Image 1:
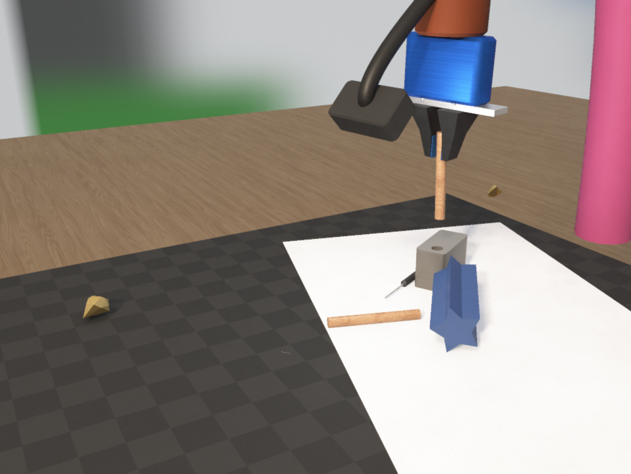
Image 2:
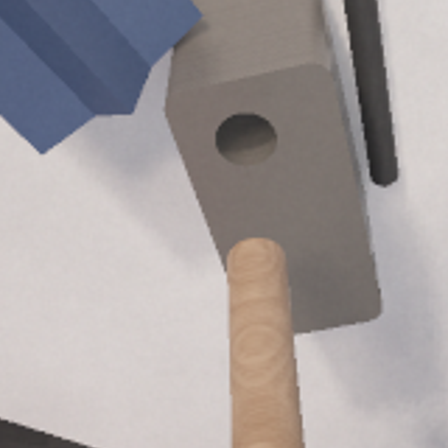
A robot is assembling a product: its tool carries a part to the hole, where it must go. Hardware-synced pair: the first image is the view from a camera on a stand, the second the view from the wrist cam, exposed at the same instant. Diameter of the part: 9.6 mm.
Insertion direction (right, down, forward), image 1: [0.01, 0.93, 0.36]
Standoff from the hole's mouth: 29.4 mm
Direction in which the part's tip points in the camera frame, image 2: [-0.07, -0.70, 0.71]
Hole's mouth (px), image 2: [246, 140]
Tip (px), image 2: [256, 260]
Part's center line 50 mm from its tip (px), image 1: [441, 167]
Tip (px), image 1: [439, 218]
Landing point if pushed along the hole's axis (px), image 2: [256, 157]
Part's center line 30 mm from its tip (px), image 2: [265, 403]
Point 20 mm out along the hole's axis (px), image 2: [245, 206]
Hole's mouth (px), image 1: [437, 248]
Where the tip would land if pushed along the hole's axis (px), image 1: [438, 246]

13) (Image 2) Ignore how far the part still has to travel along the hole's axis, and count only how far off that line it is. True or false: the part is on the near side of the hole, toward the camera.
False

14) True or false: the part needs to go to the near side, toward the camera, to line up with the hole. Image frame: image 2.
True
